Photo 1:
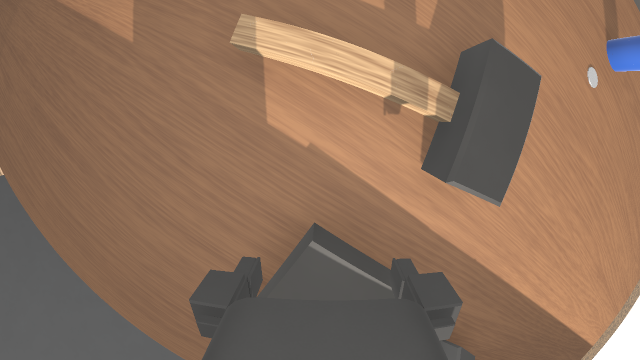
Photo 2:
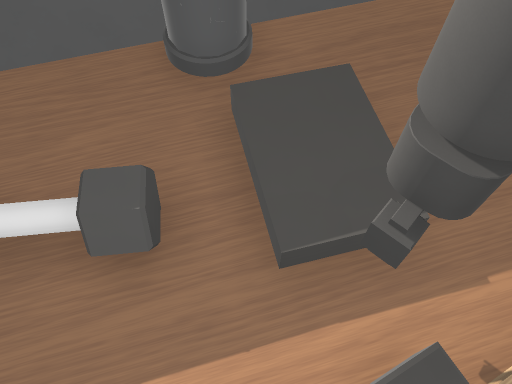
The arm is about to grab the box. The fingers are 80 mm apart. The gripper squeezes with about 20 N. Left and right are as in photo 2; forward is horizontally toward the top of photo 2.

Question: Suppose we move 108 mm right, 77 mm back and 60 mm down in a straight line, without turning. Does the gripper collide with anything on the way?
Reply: Yes.
